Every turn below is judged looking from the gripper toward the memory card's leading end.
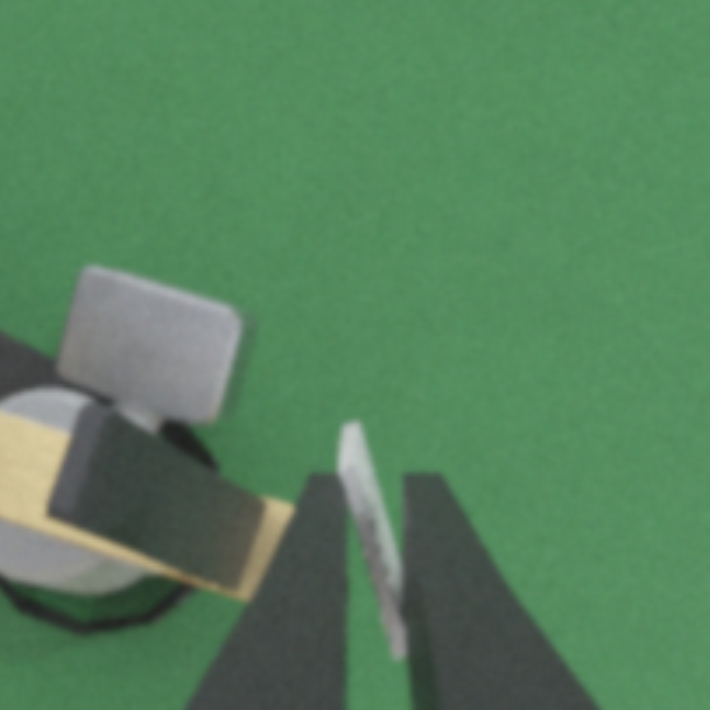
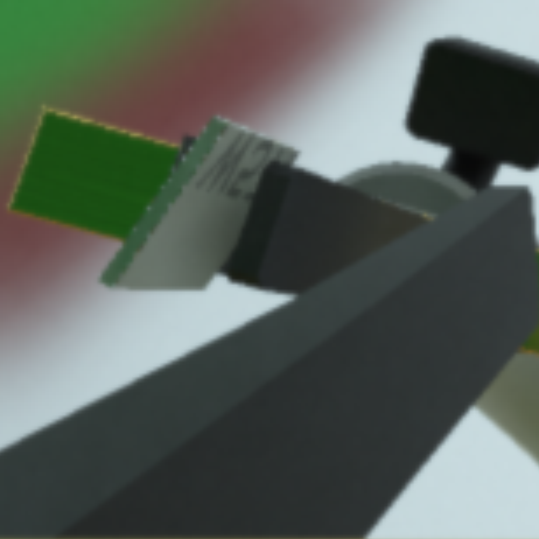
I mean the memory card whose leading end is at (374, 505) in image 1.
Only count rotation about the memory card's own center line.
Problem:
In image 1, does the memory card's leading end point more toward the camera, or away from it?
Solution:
Away
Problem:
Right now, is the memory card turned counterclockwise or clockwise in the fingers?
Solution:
Counterclockwise
